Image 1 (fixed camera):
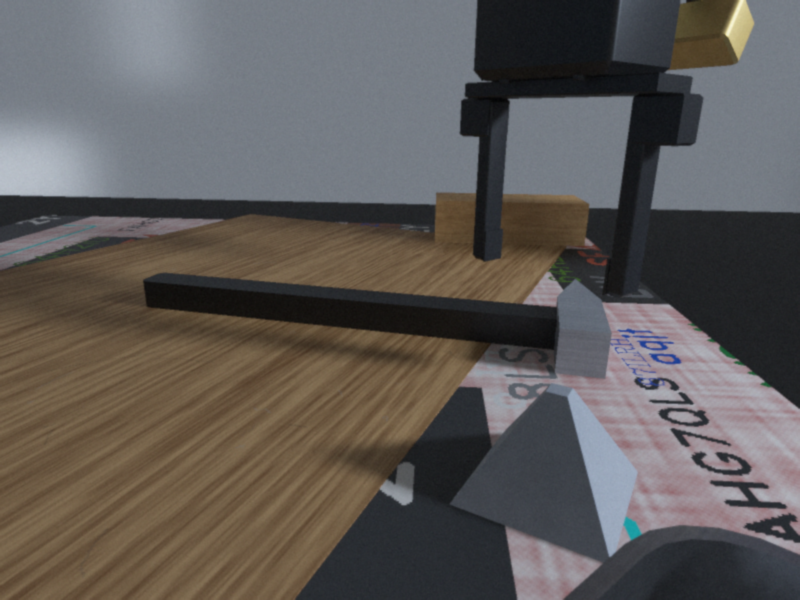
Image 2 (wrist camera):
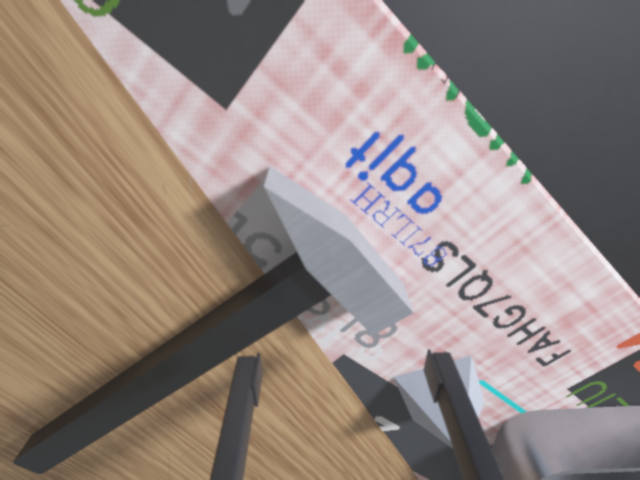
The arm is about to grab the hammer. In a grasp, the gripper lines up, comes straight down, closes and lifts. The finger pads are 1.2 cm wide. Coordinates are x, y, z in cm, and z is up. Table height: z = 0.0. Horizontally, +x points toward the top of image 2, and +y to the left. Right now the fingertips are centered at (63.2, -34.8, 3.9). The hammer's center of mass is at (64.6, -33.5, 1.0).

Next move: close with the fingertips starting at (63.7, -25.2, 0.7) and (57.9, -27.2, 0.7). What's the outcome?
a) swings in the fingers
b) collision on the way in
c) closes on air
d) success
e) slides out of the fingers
a
